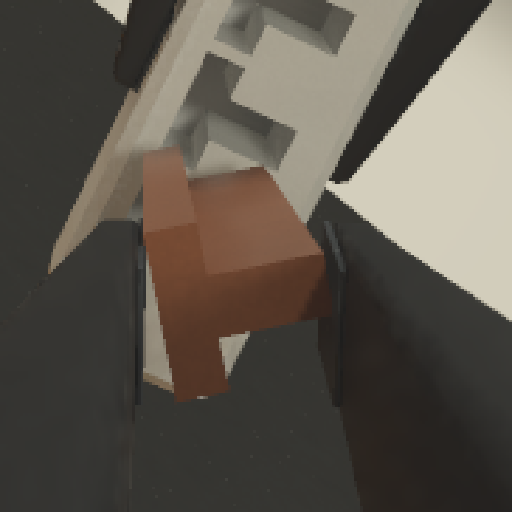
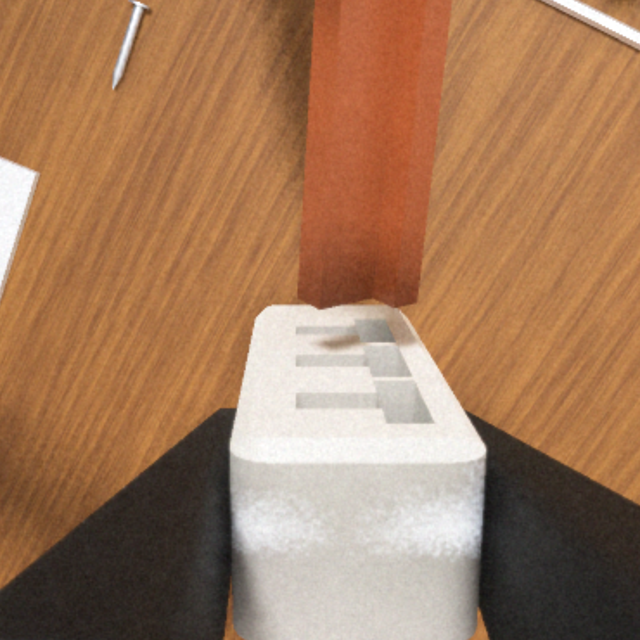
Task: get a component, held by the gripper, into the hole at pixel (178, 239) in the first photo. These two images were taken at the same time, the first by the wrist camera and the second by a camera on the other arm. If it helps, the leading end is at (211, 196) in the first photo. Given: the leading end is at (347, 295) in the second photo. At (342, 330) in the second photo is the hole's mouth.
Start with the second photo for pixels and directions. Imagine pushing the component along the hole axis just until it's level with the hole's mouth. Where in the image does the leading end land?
(346, 345)
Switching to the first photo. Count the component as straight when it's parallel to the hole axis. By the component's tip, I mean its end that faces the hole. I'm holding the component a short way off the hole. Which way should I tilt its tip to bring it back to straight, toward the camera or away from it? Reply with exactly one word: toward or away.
toward
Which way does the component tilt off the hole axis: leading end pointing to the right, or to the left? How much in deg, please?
left, 1 degree
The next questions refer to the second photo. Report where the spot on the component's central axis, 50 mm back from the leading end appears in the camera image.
(370, 19)
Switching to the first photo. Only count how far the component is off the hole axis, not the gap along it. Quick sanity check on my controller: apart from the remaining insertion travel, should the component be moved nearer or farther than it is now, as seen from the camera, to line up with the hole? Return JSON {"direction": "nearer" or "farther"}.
{"direction": "farther"}
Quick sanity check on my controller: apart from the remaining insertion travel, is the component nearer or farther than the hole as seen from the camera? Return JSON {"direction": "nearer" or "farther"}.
{"direction": "nearer"}
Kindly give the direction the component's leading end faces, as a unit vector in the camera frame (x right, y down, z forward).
[-0.03, -0.03, 1.00]
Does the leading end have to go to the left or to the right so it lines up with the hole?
left
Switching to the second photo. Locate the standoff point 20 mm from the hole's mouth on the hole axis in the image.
(344, 234)
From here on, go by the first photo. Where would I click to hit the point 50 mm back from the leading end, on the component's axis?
(231, 260)
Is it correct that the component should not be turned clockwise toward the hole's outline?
No
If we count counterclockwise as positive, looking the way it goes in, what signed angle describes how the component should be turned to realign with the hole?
-36°
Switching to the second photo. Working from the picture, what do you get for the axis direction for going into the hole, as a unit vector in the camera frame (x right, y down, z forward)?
[0.00, 0.98, 0.20]
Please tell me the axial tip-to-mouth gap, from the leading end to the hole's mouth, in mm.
9.9 mm
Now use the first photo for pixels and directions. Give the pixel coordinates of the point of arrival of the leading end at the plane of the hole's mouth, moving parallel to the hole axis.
(209, 178)
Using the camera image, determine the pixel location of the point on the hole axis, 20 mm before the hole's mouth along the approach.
(180, 284)
